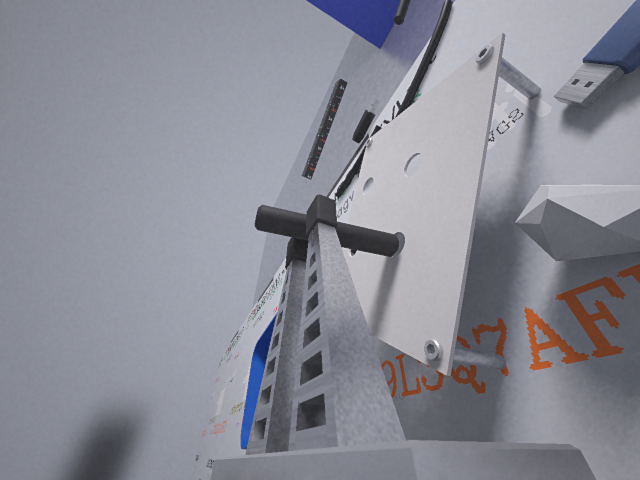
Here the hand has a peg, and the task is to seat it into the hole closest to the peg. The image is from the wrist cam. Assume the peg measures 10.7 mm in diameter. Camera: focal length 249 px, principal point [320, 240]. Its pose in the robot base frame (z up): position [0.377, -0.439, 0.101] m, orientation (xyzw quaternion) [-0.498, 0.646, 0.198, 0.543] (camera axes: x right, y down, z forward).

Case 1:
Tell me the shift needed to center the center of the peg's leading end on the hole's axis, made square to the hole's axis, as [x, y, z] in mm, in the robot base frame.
[1.1, -0.2, 0.0]
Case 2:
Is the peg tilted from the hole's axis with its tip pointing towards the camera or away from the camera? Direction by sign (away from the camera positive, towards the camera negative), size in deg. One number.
-6
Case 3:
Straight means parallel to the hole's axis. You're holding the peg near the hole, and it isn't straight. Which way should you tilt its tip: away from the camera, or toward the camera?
away
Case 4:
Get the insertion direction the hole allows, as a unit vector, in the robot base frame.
[0.00, 0.00, -1.00]
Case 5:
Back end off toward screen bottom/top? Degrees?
Toward screen bottom, 7°
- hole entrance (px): [395, 244]
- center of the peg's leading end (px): [394, 246]
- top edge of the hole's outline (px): [400, 232]
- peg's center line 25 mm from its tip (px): [343, 235]
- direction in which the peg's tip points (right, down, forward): [0.96, 0.19, 0.22]
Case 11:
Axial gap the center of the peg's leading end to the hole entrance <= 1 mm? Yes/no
yes
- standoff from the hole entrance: 1 mm
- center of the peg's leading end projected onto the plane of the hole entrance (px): [395, 246]
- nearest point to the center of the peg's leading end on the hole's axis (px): [394, 243]
